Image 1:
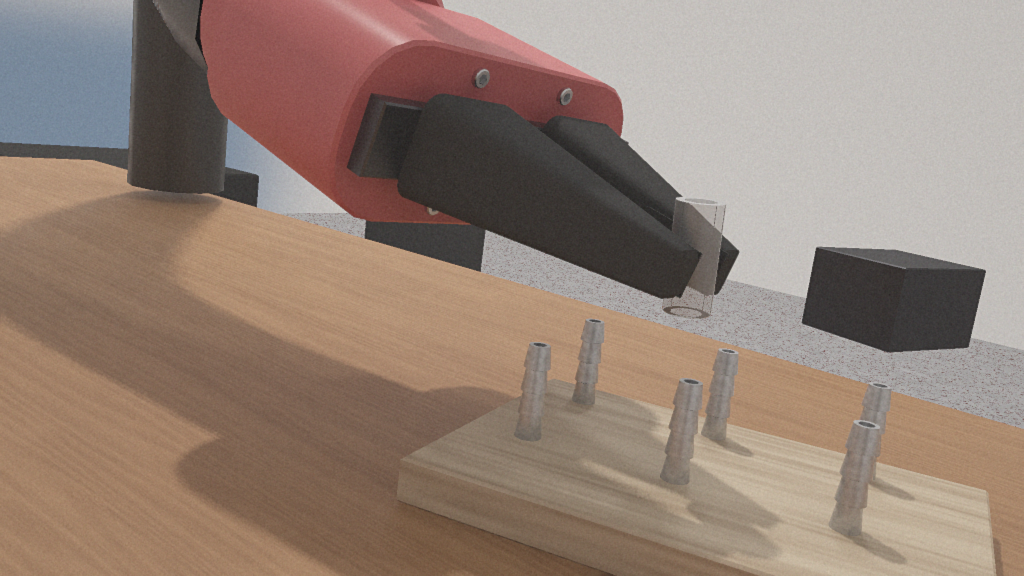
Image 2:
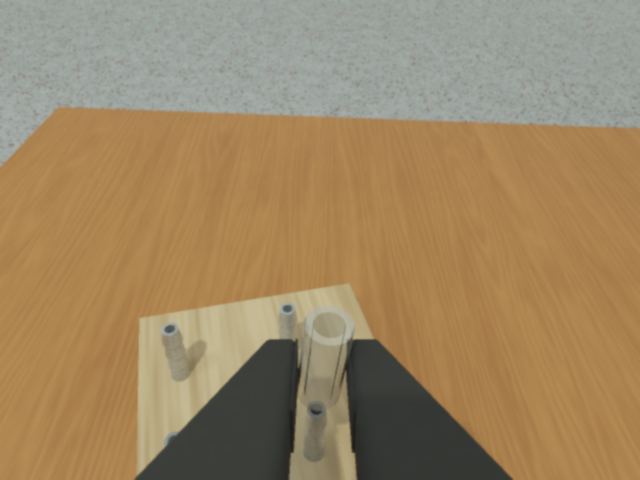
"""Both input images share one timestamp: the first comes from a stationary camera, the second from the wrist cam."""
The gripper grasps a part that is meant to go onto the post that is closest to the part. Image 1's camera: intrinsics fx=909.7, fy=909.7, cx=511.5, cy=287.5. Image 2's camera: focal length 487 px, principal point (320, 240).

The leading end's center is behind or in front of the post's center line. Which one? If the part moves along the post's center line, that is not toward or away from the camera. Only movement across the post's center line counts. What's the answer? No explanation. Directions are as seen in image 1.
Behind
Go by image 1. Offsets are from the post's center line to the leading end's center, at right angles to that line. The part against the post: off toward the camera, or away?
away
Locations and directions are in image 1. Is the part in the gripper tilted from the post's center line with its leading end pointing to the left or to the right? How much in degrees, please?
2° right
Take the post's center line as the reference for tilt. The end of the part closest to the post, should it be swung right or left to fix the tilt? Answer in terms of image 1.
It should be swung left.
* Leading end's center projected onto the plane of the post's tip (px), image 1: (675, 376)
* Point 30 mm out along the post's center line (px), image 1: (713, 252)
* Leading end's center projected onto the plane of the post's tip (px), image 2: (316, 423)
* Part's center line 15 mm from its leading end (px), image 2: (324, 354)
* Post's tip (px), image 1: (691, 381)
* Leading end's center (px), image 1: (686, 312)
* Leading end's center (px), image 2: (318, 391)
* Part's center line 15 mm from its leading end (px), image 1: (694, 248)
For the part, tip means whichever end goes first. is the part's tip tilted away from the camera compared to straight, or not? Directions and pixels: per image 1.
yes
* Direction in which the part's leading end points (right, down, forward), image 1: [-0.08, 0.97, 0.24]
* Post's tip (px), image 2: (316, 409)
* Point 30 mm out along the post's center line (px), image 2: (320, 340)
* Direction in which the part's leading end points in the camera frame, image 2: [-0.10, 0.76, 0.64]
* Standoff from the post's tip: 15.3 mm
